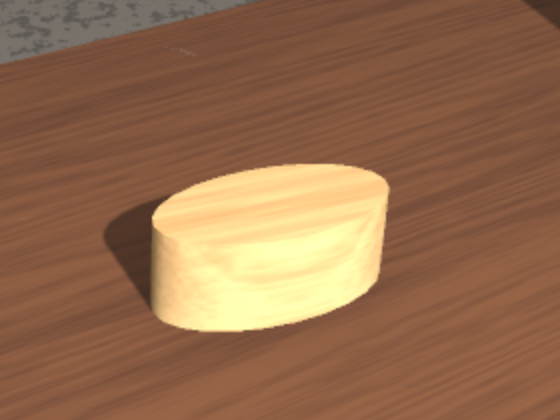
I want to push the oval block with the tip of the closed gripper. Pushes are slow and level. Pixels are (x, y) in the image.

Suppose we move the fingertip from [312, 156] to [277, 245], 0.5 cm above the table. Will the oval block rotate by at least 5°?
No
